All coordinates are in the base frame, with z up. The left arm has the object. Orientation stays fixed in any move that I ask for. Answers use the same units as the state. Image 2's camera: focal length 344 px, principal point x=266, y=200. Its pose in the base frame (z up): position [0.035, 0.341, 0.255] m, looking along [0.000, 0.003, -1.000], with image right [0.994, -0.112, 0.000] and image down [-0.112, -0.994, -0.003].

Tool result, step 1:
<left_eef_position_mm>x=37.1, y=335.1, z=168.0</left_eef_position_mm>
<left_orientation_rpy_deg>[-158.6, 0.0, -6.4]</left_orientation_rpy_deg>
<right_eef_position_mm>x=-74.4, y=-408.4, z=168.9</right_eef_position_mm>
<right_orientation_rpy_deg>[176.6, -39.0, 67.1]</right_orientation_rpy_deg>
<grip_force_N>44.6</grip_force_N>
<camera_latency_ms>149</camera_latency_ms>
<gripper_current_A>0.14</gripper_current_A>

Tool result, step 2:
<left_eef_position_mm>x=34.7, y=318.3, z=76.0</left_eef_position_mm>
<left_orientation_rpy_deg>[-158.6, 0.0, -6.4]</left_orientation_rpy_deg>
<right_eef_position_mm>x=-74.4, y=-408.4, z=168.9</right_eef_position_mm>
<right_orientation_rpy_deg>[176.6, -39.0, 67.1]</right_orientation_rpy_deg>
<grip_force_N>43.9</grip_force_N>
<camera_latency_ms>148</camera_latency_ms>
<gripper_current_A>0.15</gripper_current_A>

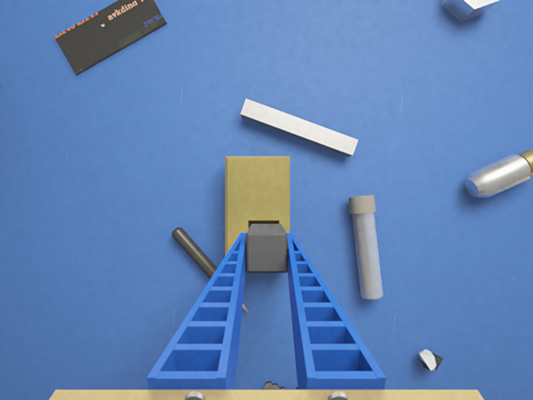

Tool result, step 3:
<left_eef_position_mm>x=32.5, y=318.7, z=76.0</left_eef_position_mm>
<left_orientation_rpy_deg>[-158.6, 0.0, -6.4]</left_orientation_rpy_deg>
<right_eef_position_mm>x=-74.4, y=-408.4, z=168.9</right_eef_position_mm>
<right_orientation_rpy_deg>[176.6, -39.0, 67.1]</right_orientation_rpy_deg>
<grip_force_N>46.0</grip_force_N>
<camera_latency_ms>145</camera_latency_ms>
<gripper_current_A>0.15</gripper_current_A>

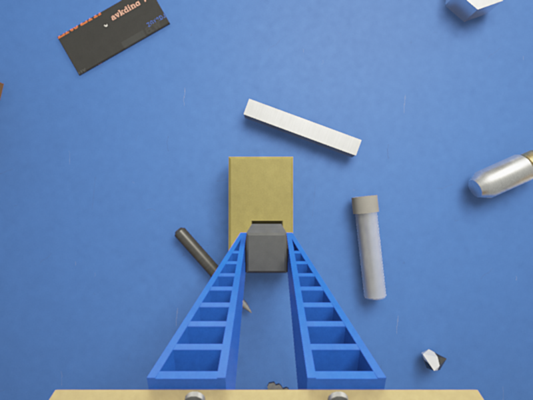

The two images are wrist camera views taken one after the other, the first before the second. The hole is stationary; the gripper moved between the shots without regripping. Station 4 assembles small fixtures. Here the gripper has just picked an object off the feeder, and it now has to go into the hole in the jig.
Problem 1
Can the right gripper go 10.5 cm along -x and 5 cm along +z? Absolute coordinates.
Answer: x=-179.4, y=-408.4, z=218.9
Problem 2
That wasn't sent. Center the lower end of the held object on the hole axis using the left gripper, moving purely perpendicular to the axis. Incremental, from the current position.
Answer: x=0.4, y=0.0, z=0.0
